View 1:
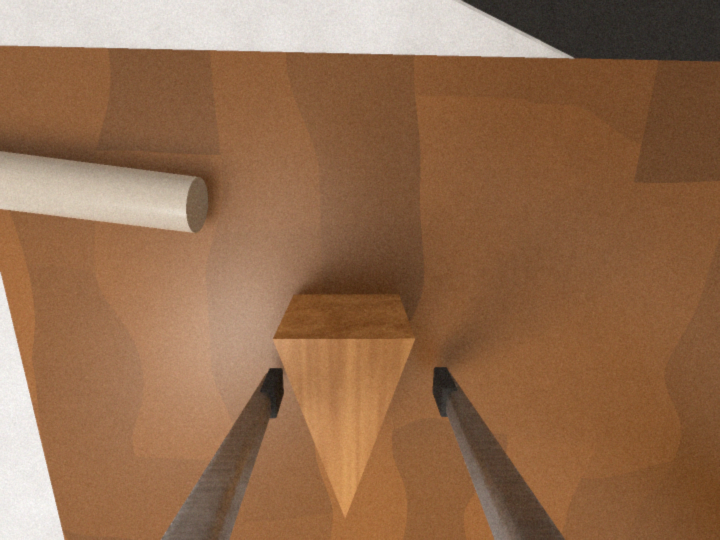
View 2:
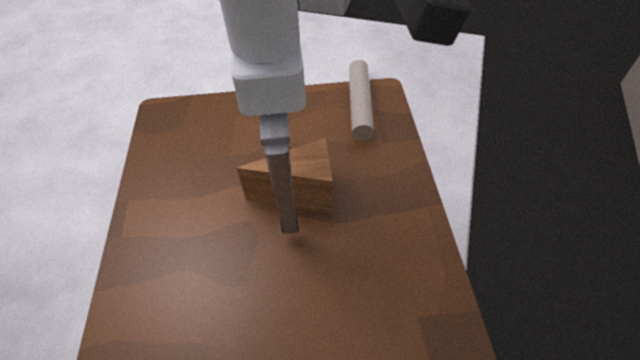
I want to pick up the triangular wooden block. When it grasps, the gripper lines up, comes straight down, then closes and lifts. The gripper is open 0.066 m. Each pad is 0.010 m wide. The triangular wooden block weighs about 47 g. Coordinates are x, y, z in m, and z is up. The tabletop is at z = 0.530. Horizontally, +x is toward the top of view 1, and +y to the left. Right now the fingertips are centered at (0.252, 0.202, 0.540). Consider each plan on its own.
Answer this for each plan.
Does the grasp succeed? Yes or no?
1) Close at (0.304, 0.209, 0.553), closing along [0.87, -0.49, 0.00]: No
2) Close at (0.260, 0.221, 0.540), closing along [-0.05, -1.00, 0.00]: Yes
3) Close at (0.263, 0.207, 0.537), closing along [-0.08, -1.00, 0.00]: Yes
